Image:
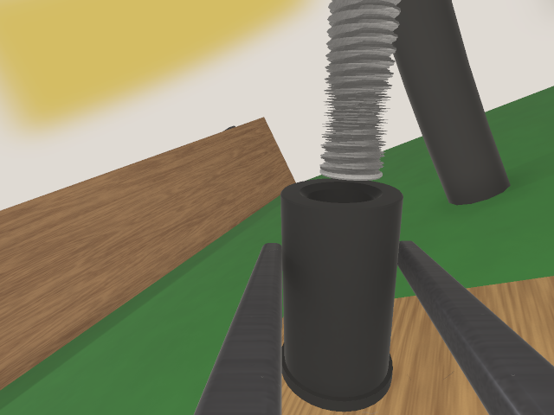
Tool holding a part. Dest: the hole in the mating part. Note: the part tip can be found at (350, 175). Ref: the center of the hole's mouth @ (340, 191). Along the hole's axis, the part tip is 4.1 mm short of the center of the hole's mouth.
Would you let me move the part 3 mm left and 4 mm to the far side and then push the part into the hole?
Not yet. That move goes the wrong way. Tilt the part's tail end 2 degrees left and 3 degrees to the near side, pivoting on its tip. Move the part 3 mm left and 4 mm to the near side. Then guide it straight in.
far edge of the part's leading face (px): (350, 170)
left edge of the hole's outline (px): (306, 190)
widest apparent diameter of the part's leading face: 59 px
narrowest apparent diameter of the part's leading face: 10 px
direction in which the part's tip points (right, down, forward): [-0.02, 0.96, 0.26]
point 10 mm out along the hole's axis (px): (341, 158)
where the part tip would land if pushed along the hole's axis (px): (349, 187)
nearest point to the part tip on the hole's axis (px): (340, 178)
